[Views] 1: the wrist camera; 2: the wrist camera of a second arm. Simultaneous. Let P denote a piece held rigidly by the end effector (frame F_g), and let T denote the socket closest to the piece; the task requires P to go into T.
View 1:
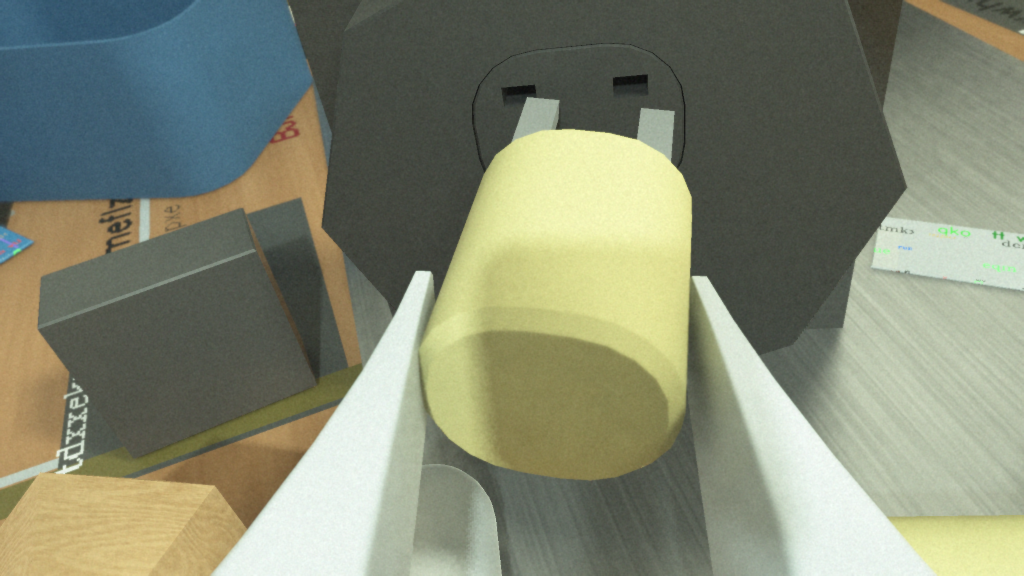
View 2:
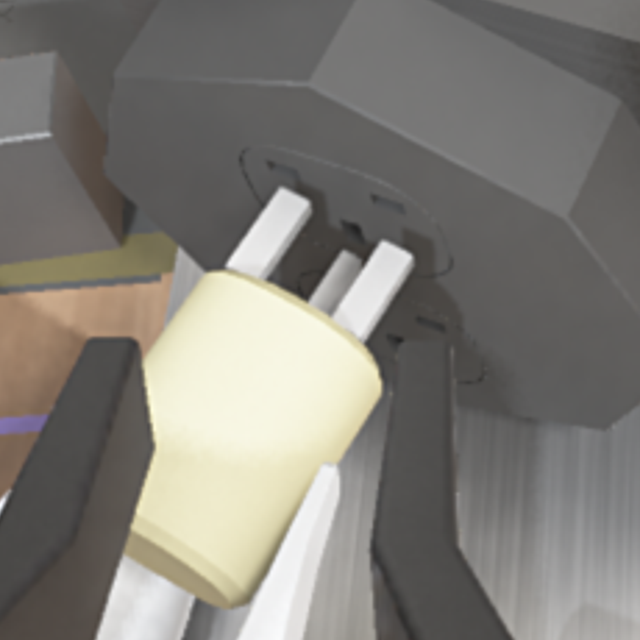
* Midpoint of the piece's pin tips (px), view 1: (595, 153)
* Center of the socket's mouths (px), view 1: (578, 133)
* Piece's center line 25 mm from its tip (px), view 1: (580, 229)
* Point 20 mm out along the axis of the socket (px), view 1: (576, 188)
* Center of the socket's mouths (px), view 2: (345, 213)
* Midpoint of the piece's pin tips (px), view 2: (352, 245)
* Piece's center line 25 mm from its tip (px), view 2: (279, 354)
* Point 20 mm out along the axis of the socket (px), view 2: (297, 302)
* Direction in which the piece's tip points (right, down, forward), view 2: [0.48, -0.75, 0.45]
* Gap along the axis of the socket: 5.0 mm
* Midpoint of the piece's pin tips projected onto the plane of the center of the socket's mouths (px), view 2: (363, 223)
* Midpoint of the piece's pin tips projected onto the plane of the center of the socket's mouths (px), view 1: (595, 140)
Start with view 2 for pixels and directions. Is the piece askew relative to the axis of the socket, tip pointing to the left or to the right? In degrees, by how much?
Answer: 5° right
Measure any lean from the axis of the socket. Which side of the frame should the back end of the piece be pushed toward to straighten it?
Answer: Right
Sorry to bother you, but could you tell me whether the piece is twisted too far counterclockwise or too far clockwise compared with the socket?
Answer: Clockwise
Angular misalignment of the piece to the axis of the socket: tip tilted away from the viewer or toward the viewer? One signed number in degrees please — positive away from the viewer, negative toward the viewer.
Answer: -3
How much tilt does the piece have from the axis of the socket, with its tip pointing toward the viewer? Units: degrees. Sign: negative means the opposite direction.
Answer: +3
